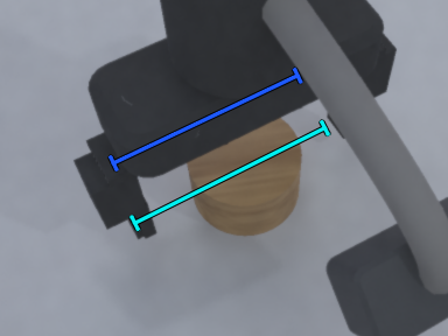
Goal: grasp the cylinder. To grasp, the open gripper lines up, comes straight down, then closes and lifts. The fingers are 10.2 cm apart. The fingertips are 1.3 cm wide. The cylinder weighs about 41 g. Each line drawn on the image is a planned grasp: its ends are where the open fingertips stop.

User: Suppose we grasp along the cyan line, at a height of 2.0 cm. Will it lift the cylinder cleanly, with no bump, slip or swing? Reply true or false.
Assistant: true
